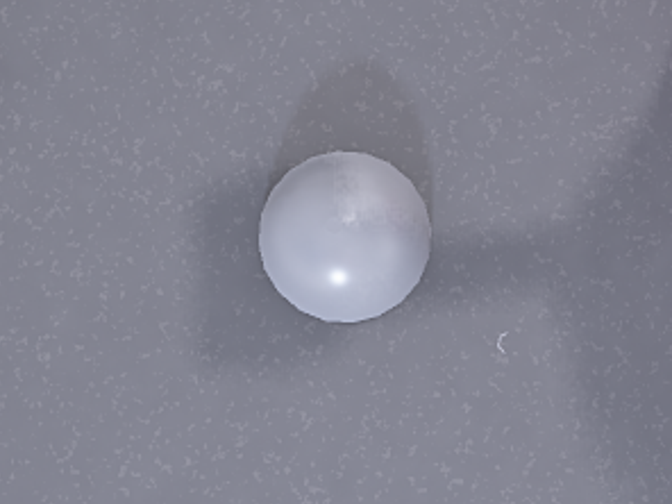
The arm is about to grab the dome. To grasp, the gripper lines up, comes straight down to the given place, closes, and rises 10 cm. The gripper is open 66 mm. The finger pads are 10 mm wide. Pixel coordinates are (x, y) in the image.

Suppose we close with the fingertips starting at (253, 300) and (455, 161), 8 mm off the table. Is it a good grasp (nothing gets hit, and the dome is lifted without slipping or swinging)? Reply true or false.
true
